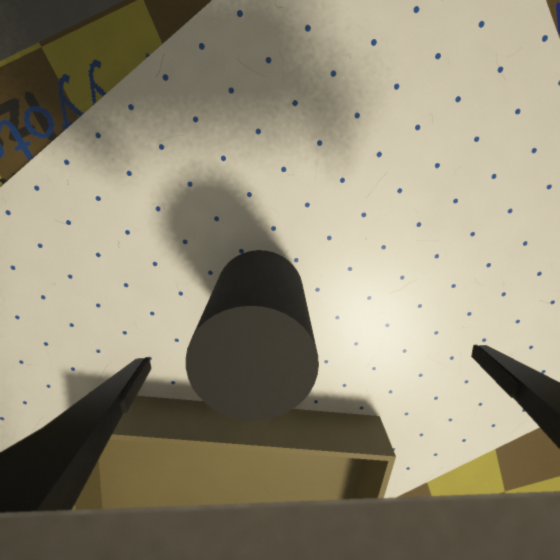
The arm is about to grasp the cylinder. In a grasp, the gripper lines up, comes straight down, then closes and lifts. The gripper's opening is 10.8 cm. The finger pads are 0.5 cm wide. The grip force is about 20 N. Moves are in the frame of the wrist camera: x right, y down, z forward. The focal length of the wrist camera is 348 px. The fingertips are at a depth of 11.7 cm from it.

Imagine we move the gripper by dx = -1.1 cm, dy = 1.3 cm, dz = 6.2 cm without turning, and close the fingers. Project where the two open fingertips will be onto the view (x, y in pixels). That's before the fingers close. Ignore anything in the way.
[173, 359] and [383, 351]

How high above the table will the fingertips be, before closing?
4.8 cm

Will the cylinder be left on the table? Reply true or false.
true

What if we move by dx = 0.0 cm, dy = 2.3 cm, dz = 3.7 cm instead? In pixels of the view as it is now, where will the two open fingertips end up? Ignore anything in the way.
[181, 395] and [425, 385]

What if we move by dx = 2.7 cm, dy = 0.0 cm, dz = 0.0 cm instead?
[231, 362] and [551, 350]

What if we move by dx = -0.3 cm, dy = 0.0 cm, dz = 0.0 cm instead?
[141, 362] and [461, 350]

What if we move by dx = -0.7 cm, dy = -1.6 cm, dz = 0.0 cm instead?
[129, 314] and [449, 302]

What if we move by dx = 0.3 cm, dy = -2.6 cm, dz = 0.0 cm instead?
[159, 285] and [479, 273]

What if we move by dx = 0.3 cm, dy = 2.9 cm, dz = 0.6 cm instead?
[166, 439] and [470, 427]
